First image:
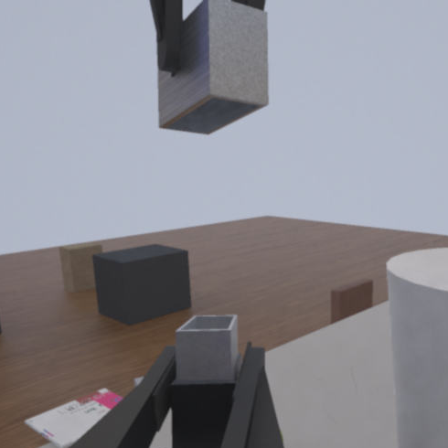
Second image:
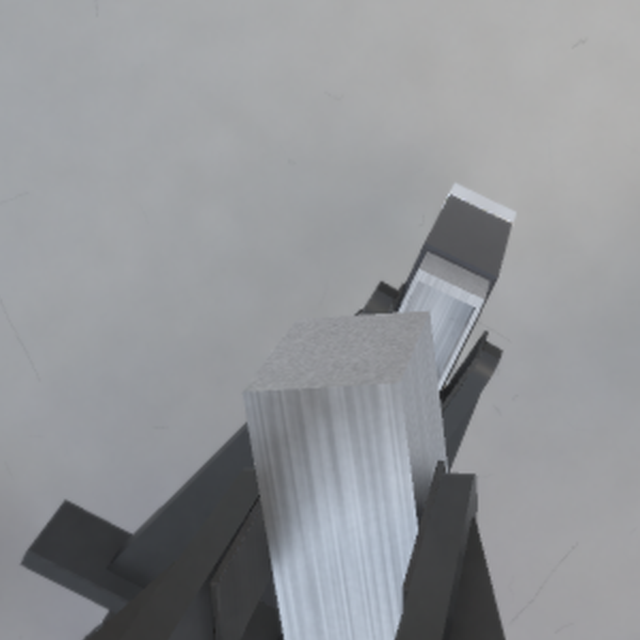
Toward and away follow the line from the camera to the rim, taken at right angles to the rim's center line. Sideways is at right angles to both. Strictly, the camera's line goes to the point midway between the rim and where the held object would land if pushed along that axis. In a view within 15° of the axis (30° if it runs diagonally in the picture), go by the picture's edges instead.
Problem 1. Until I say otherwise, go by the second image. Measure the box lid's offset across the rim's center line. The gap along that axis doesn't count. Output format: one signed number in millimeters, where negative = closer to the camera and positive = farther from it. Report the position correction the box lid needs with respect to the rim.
10.7
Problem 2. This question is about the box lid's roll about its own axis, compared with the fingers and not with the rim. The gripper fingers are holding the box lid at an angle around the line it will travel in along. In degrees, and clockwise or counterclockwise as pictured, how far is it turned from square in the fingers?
5 degrees, counterclockwise
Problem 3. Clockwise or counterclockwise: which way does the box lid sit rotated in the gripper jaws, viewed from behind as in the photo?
Counterclockwise
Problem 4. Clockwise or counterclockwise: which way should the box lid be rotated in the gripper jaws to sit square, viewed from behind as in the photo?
Clockwise
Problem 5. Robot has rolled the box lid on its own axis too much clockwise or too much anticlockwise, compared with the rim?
anticlockwise
